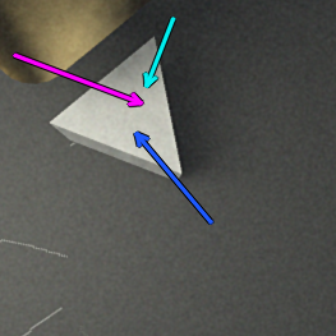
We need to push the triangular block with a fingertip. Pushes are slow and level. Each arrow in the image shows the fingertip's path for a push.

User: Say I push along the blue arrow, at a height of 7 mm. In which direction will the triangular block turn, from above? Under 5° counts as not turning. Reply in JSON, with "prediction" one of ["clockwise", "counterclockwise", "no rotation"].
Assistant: {"prediction": "no rotation"}
